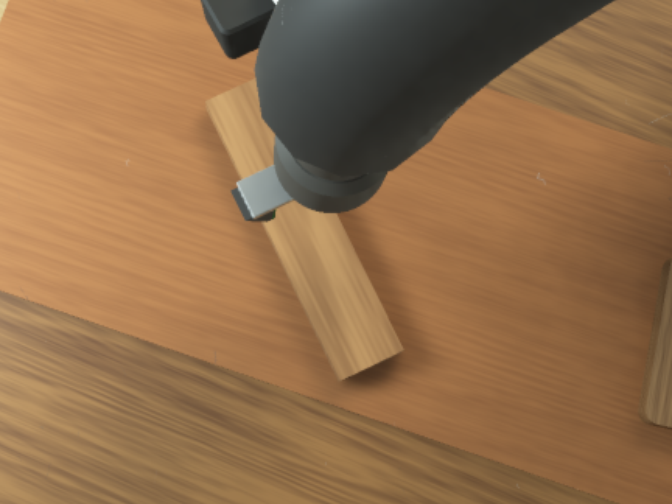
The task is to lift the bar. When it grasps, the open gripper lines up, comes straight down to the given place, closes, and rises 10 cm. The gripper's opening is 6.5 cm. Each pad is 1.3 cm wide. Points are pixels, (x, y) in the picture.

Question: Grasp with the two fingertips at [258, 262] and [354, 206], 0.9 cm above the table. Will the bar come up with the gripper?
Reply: Yes
